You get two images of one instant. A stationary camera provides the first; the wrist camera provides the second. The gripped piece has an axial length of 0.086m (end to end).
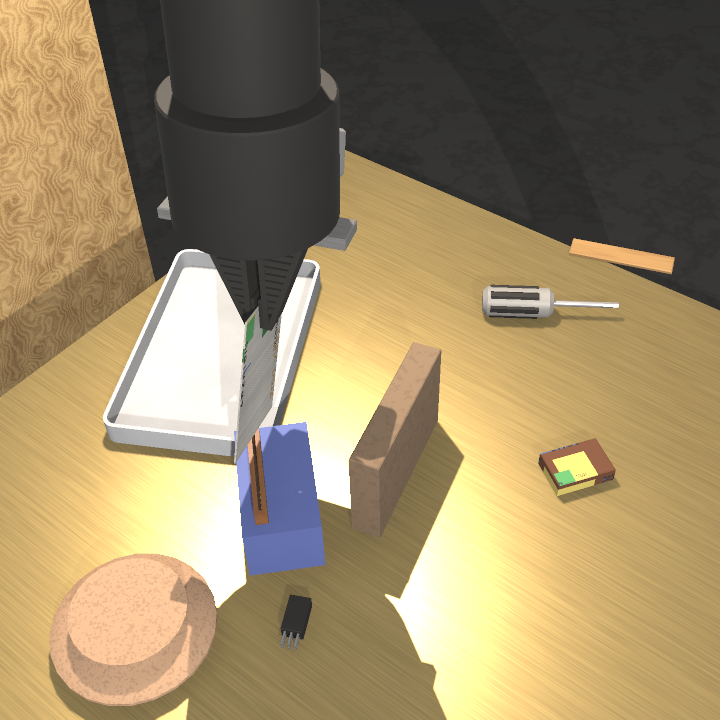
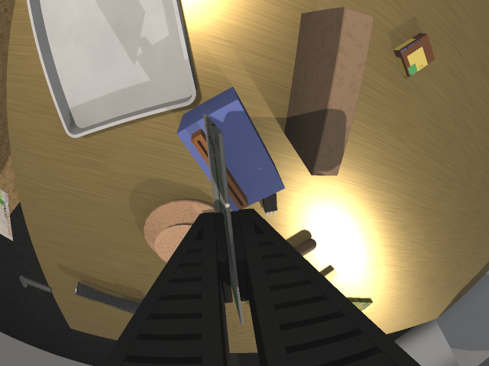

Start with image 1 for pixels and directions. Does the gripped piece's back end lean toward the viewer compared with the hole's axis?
No

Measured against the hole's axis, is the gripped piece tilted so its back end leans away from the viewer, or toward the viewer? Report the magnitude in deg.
11° away

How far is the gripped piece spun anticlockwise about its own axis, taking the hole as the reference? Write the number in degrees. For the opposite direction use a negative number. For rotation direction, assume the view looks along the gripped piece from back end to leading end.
-25

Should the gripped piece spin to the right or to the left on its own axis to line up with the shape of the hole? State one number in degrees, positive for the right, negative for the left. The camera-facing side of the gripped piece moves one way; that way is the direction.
25

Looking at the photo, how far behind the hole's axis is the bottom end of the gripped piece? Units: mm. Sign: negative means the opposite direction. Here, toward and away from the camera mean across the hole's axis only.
16.2

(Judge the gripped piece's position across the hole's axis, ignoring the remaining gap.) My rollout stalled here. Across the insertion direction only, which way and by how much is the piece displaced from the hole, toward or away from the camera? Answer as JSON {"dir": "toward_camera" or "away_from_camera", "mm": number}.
{"dir": "away_from_camera", "mm": 16.2}

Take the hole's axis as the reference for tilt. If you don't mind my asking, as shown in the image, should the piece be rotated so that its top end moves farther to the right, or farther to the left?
Its top end should move 11° farther to the left.

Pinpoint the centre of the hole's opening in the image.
(256, 468)

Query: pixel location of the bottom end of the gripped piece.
(253, 434)

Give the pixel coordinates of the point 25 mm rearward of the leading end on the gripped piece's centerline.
(257, 396)

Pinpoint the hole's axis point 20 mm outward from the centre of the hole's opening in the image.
(252, 444)

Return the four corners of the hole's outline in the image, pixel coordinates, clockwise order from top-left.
(251, 430), (254, 429), (261, 509), (258, 509)

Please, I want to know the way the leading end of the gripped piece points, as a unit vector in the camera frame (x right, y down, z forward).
[-0.13, 0.82, 0.56]

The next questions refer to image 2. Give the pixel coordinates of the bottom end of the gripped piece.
(209, 162)

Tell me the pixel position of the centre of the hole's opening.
(222, 176)

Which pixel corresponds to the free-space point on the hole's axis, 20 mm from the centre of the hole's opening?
(223, 195)

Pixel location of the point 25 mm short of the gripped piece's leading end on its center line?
(212, 175)

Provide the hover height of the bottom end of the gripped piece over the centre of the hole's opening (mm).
9.0

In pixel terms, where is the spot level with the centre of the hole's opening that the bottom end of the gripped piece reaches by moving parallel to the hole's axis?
(209, 155)

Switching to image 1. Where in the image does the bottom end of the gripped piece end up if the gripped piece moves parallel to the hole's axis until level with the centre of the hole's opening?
(255, 444)
